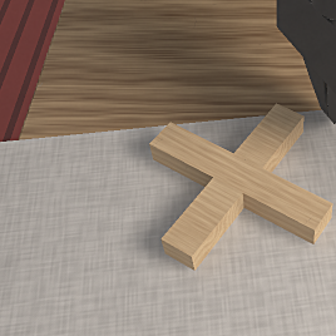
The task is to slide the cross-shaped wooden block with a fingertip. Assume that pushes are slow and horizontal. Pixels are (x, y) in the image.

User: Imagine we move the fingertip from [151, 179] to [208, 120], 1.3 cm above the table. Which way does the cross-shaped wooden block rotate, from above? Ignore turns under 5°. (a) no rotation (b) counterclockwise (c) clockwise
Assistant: c
